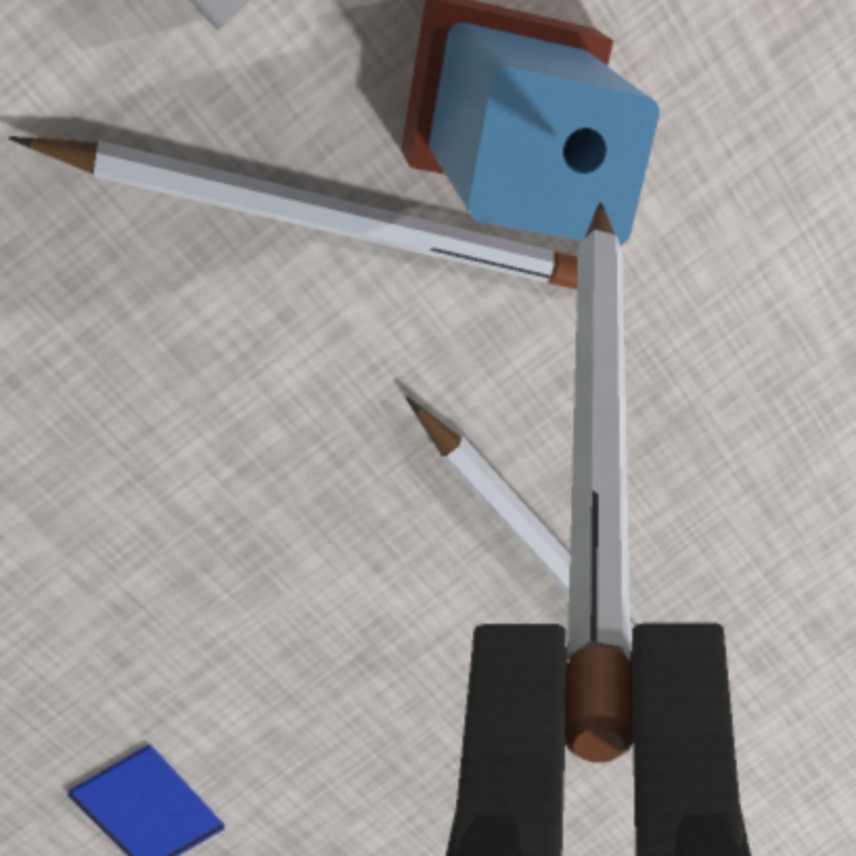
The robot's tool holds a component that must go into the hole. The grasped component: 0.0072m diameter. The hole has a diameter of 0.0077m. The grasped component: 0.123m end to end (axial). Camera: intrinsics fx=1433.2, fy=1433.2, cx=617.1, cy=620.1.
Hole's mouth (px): (584, 150)
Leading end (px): (600, 204)
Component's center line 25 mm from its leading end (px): (600, 278)
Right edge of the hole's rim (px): (606, 149)
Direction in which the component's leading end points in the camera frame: [-0.01, -0.67, 0.74]
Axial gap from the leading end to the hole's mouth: 10 mm
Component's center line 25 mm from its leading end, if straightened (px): (639, 245)
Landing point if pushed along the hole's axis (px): (586, 188)

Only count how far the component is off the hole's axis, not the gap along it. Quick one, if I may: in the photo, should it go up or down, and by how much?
Up, 6 mm

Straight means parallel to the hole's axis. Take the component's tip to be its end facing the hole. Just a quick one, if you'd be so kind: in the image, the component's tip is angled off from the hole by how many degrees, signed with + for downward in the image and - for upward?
-11°

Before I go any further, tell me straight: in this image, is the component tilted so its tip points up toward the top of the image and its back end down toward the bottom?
Yes

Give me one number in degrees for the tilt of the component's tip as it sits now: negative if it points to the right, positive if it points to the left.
-14°

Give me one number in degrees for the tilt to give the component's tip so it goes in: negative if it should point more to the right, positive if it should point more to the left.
+14°
